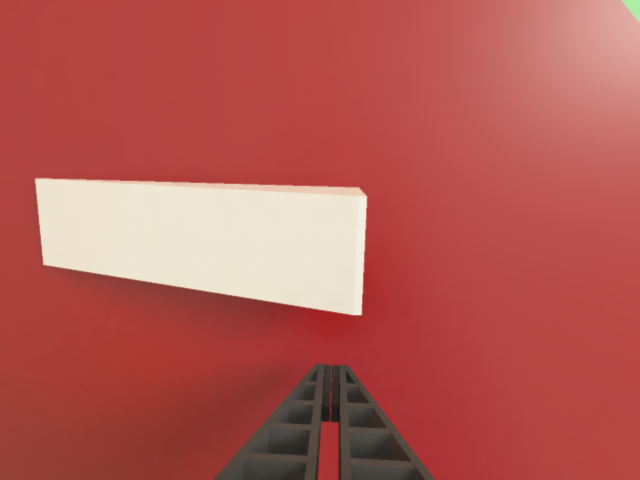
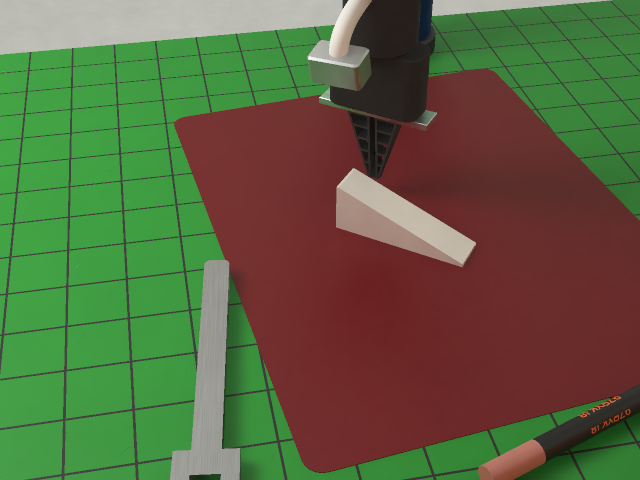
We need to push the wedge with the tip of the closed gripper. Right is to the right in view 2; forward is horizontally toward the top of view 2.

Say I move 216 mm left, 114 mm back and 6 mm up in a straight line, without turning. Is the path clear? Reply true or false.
false
